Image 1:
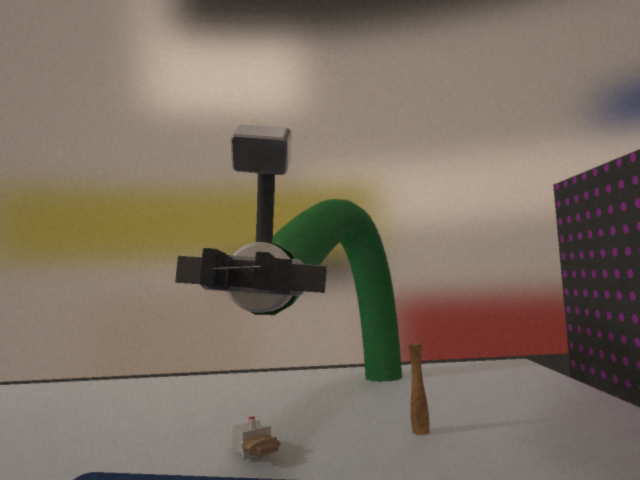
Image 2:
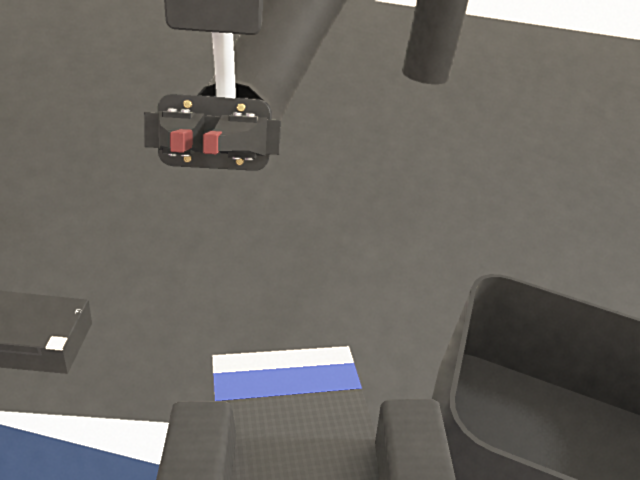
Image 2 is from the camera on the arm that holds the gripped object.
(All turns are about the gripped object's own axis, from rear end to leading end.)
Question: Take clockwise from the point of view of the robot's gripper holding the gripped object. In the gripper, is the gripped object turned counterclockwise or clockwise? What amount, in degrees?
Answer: Clockwise, 7 deg
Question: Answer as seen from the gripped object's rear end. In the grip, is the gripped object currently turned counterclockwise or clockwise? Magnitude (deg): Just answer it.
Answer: Clockwise, 7 deg
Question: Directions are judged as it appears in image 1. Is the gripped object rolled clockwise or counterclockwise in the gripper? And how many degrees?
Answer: Counterclockwise, 7 deg
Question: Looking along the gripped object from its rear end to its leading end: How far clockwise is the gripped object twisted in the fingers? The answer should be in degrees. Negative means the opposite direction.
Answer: 7
